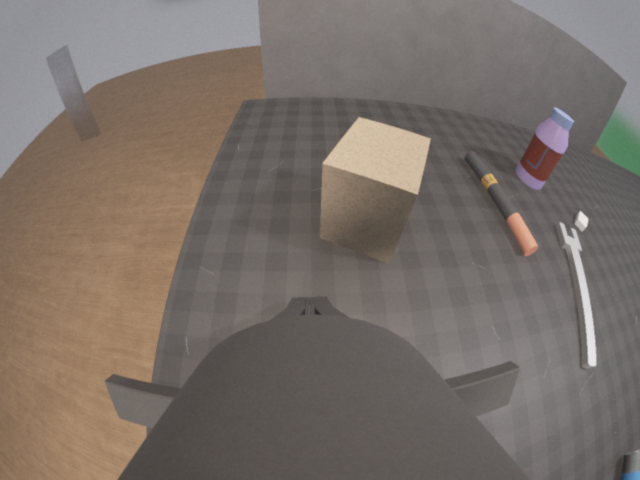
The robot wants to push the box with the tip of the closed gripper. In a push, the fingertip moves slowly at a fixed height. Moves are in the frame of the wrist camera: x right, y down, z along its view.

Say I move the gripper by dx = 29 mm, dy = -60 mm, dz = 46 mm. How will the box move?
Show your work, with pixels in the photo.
The push goes from [309, 307] to [348, 217].
In the photo, it goes mostly up.
The center of mass is at [375, 188]. Projected to the push's height, it's at [369, 213].
The push's line passes left of the center of mass.
Pushing up, left of the center of mass, turns it clockwise.
Answer: It slides, and turns clockwise by about 10° (seen from above).

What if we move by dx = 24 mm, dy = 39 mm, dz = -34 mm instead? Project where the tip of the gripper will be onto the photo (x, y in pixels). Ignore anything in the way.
[351, 388]

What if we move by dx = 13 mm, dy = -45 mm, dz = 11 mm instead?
[330, 235]
